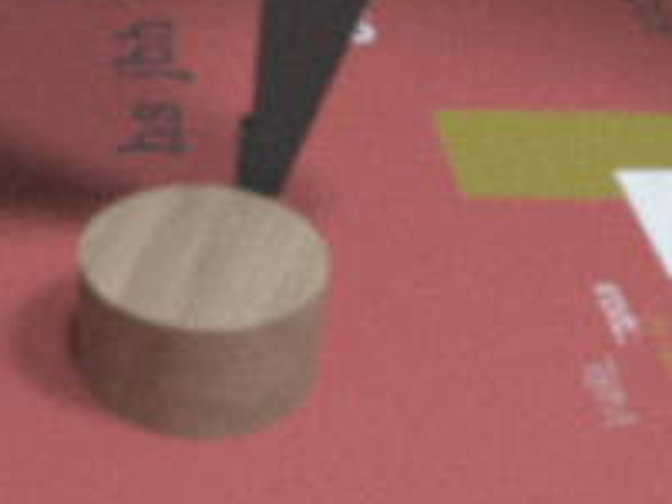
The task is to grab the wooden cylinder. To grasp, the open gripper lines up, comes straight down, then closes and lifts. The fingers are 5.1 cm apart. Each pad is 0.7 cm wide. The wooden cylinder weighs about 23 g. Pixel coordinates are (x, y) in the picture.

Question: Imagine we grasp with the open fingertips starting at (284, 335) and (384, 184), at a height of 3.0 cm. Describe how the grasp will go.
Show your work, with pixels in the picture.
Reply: Way in: clear.
Between the pads: nothing. They close 0.5 cm short of it.
Answer: The fingers miss it, and close on air.
